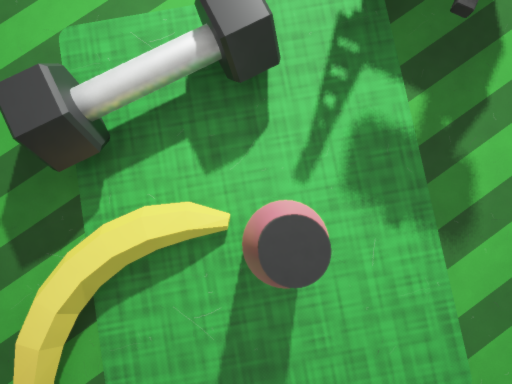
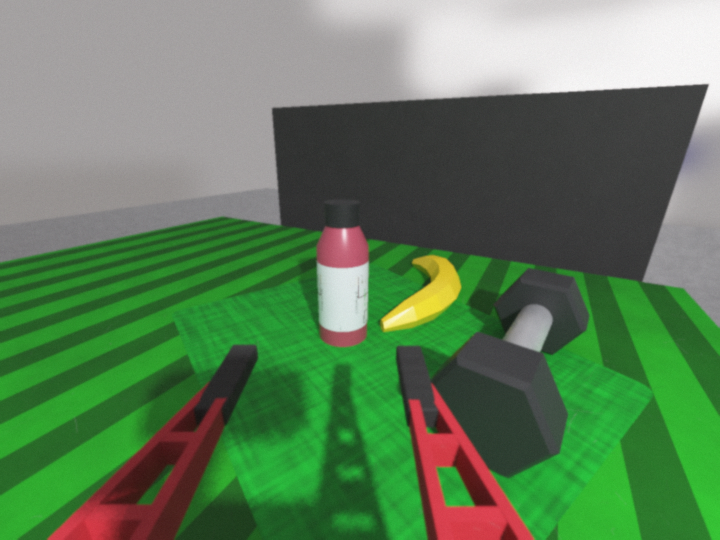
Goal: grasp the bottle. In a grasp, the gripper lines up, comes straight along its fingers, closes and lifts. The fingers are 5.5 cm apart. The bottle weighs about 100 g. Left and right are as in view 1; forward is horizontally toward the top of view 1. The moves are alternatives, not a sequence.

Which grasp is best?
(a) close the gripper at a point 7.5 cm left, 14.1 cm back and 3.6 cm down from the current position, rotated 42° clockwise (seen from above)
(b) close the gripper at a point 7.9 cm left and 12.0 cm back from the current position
(a)
